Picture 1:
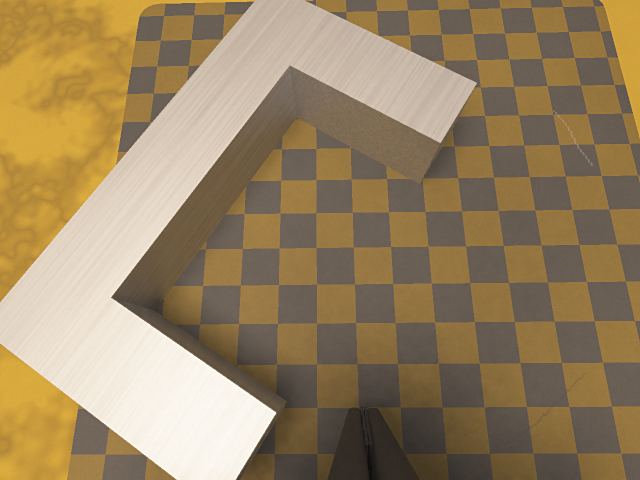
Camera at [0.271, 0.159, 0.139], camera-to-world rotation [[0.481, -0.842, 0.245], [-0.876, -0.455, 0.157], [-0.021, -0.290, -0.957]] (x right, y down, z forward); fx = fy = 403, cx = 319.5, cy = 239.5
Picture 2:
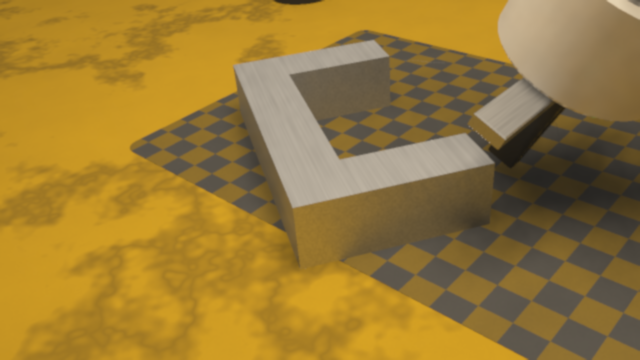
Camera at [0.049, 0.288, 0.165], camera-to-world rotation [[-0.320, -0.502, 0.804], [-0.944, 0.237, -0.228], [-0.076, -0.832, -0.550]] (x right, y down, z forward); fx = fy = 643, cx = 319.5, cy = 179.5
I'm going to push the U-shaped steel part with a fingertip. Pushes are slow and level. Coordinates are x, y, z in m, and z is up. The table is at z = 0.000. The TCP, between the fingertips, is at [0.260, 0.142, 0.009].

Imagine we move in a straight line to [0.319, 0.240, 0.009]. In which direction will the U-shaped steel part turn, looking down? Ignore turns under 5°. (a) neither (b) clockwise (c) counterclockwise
a
